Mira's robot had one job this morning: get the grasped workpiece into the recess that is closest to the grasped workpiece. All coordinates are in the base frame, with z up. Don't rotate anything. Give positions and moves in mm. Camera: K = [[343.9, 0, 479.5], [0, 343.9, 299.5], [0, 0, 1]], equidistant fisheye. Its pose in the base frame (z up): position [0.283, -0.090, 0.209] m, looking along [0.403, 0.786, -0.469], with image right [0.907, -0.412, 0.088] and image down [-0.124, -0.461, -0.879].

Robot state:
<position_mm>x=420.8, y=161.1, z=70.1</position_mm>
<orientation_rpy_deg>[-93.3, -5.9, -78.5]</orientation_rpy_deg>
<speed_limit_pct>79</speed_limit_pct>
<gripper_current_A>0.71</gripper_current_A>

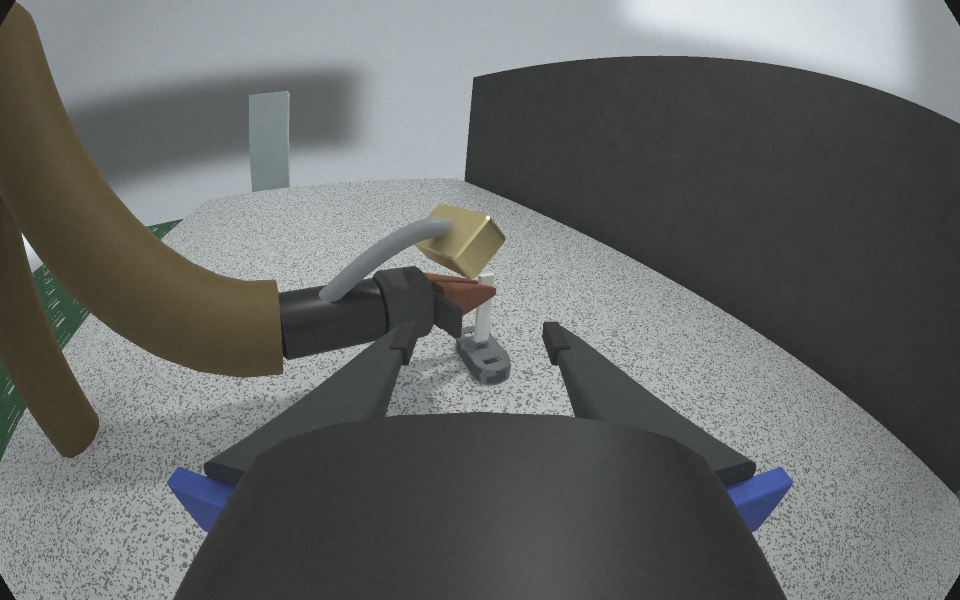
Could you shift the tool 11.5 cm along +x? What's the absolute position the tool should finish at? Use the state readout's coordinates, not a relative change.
x=535.8, y=161.1, z=70.1
